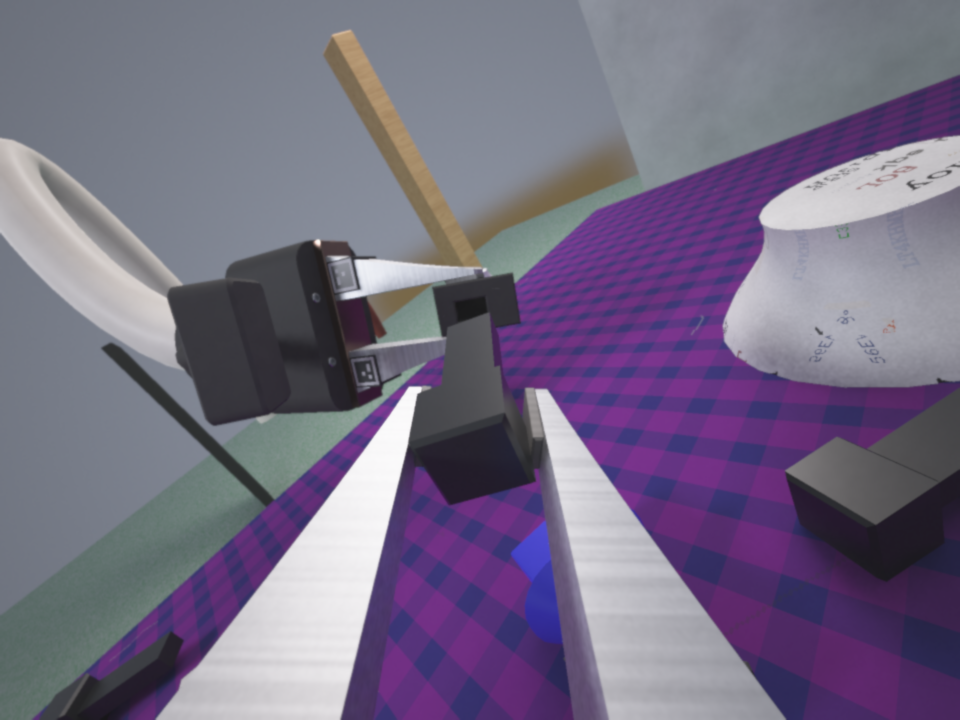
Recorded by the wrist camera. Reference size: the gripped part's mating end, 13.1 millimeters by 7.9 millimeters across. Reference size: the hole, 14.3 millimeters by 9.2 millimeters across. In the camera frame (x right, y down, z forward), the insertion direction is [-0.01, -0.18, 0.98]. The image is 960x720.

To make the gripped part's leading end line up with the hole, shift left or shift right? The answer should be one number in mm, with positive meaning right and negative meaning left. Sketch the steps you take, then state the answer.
Tip at [473, 331], hole at [471, 309]
Gap along the axis ≈ 65.4 mm
Pushed straight in, it lands at [472, 315]
Its miss has a component of 1.4 px right
Scale that way ≈ 2.2 px/mm
Offset = 1.4 / 2.2 = 0.6 mm
Final answer: -0.6
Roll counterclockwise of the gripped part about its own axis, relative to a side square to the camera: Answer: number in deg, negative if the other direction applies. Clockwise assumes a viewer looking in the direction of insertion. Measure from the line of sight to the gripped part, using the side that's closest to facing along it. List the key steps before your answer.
Across its tip, its midline runs from [452, 338] to [494, 323]
Square to the camera, that would run from [451, 331] to [495, 331]
So it's rolled about 21° counterclockwise
Final answer: +21
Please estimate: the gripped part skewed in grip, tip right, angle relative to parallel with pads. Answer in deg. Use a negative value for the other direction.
-1
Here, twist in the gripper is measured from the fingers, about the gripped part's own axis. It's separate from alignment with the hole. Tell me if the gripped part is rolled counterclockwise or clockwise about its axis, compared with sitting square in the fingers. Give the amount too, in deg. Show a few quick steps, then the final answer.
Across its tip, its midline runs from [452, 338] to [494, 323]
Square in the fingers, that would run from [451, 331] to [495, 331]
So it's rolled about 22° counterclockwise
Final answer: counterclockwise, 22°
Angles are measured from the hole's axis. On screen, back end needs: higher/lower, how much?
Higher, 21°
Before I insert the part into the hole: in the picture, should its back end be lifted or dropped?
Lifted
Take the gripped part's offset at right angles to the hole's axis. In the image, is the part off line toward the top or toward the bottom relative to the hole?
Toward the bottom
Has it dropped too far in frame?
Yes
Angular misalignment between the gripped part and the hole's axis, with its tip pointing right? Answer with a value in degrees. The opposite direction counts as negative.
0
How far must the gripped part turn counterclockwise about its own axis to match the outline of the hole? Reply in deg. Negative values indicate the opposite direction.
-12
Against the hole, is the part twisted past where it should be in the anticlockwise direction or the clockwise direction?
anticlockwise
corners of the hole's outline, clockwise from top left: [454, 302], [485, 296], [488, 316], [457, 322]
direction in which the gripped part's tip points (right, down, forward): [-0.01, -0.53, 0.85]
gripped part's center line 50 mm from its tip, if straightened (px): [474, 363]
